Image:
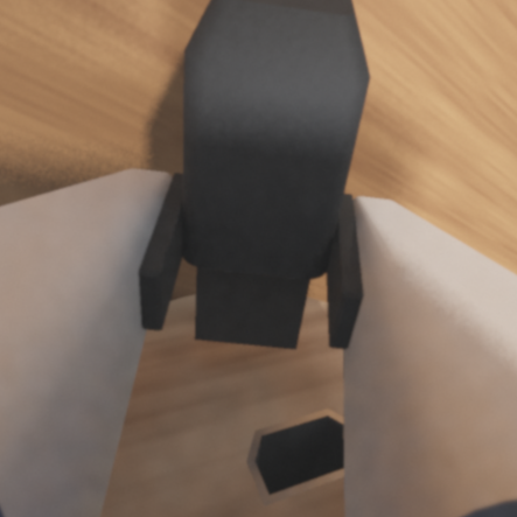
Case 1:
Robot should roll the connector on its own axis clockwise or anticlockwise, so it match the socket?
anticlockwise
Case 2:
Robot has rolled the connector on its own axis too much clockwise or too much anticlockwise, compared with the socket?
clockwise
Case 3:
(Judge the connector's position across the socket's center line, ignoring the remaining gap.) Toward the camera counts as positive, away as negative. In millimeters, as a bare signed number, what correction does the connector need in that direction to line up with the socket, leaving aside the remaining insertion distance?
14.6
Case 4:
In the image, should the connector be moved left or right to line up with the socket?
Right
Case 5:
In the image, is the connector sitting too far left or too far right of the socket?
Left
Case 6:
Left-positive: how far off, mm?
12.2 mm
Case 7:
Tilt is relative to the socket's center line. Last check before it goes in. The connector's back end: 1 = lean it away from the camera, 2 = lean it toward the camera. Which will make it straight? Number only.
1
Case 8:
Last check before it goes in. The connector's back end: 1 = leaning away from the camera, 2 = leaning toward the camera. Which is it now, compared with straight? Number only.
2
